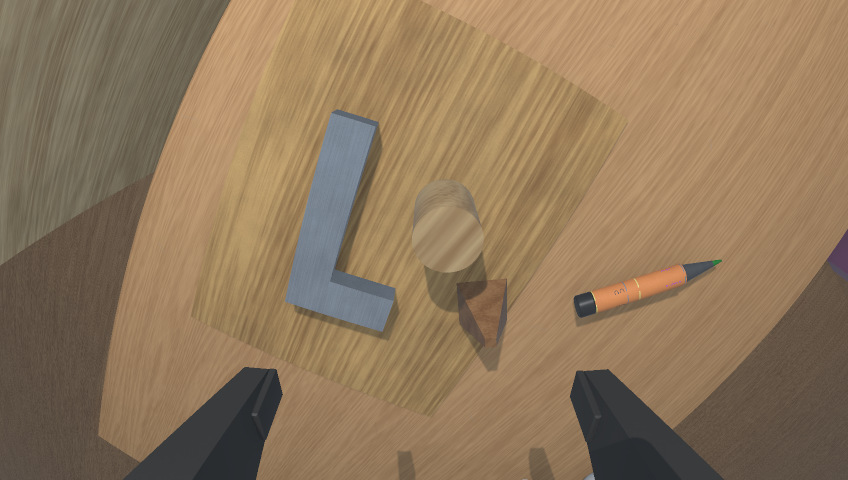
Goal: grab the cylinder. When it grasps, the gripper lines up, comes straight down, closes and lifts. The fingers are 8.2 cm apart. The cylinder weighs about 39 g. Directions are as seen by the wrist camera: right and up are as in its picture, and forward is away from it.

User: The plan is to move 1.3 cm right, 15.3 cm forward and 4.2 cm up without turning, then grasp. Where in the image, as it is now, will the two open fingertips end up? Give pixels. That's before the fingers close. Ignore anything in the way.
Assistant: [378, 236] and [512, 237]

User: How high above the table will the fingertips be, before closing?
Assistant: 2.7 cm

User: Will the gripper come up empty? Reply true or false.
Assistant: false
